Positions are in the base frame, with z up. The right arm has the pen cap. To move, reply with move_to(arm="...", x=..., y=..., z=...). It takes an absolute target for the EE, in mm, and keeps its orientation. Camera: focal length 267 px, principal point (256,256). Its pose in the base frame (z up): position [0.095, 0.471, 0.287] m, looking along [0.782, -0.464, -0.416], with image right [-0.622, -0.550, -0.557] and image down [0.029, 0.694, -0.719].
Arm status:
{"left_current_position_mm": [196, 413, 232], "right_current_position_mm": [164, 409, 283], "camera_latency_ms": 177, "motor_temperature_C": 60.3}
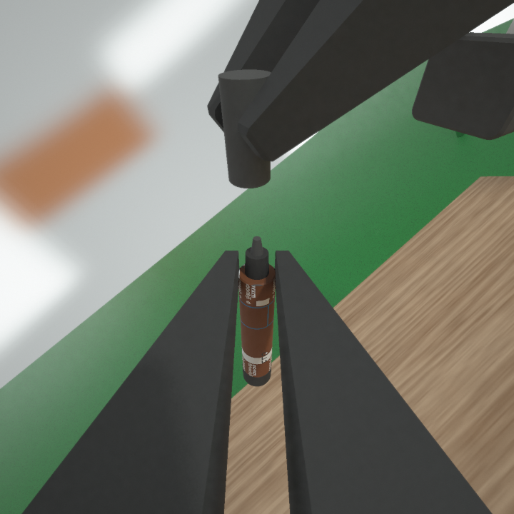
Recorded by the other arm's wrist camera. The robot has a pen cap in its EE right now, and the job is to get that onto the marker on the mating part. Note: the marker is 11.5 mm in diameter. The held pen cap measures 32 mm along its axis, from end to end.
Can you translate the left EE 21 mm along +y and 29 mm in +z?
move_to(arm="left", x=196, y=434, z=261)
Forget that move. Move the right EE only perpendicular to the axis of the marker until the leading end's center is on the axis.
move_to(arm="right", x=163, y=406, z=282)
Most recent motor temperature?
60.3 C
